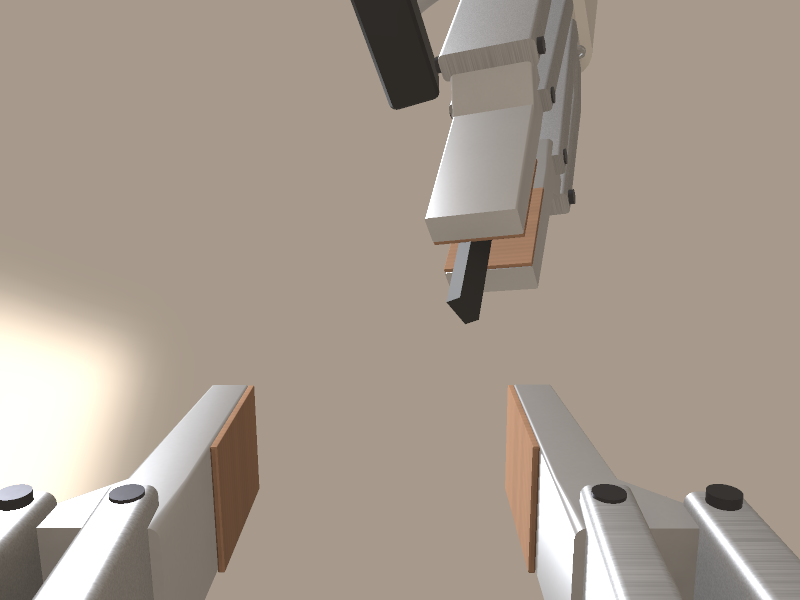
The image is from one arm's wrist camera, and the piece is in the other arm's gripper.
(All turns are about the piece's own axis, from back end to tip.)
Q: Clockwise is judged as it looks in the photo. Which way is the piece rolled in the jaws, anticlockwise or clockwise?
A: anticlockwise
